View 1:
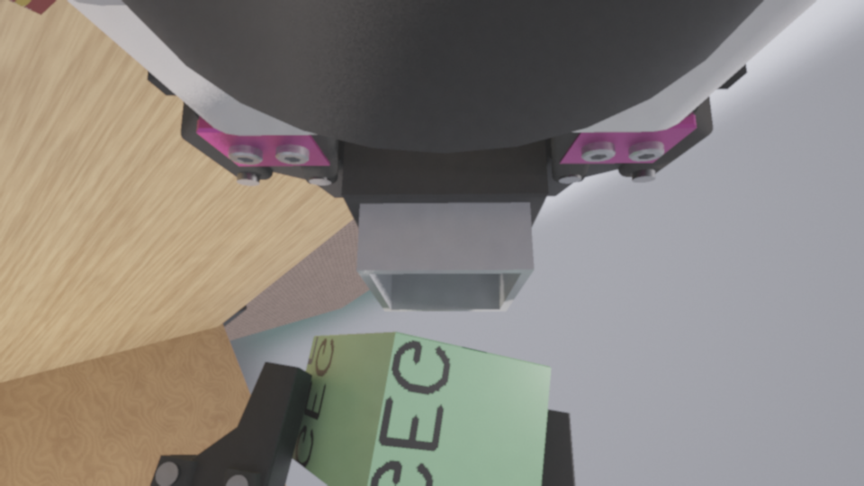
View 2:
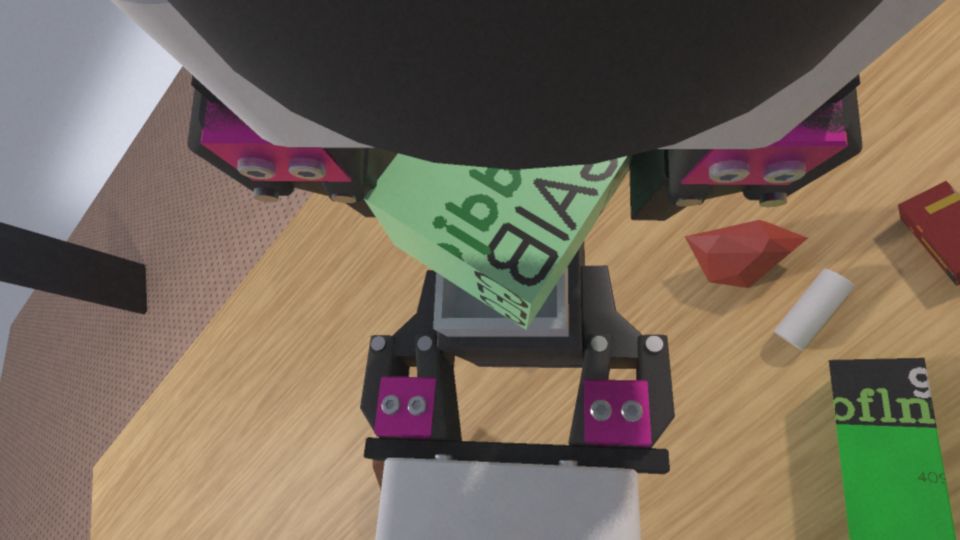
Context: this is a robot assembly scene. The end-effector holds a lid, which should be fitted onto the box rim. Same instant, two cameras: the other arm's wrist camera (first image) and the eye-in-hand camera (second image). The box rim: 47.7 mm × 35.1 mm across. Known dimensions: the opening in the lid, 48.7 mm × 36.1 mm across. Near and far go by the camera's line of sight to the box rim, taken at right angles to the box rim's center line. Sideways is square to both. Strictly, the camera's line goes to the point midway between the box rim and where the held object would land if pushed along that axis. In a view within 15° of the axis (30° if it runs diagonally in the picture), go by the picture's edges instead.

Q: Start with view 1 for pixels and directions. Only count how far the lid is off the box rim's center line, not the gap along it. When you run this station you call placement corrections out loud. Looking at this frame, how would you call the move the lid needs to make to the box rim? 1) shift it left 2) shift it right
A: 2
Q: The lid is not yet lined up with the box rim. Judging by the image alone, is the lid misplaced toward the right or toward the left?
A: Toward the left
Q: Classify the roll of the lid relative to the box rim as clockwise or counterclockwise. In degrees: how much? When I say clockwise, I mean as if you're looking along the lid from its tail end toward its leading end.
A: 32° clockwise
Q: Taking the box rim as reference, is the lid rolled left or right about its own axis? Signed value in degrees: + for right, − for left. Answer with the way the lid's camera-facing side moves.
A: +32
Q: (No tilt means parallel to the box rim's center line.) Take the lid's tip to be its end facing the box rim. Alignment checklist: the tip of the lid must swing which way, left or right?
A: left
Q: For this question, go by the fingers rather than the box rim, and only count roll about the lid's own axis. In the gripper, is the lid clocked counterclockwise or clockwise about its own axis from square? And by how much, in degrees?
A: 32° clockwise
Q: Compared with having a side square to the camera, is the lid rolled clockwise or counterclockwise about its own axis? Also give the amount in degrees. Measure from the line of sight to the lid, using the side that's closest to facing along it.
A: 28° clockwise
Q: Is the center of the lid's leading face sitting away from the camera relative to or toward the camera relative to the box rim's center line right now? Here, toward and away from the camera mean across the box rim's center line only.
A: Away
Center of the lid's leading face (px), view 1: [419, 349]
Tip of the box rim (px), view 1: [445, 294]
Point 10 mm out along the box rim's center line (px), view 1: [445, 336]
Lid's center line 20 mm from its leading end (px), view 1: [405, 435]
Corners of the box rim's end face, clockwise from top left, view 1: [356, 270], [534, 269], [506, 311], [384, 311]
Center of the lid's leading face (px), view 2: [515, 203]
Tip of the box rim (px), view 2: [499, 241]
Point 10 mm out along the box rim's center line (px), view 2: [492, 229]
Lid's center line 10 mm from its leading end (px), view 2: [516, 187]
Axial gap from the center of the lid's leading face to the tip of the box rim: 12.5 mm
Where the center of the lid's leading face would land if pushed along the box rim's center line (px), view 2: [522, 220]
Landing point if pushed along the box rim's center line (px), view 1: [420, 299]
